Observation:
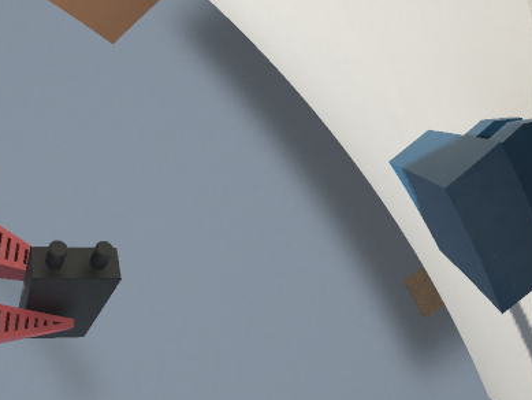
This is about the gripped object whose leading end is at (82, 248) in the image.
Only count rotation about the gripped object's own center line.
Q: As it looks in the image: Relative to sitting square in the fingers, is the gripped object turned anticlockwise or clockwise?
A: anticlockwise

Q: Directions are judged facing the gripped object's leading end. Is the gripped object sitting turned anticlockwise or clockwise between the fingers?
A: anticlockwise

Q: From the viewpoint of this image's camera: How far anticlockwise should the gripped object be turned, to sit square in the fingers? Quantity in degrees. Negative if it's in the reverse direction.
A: -9
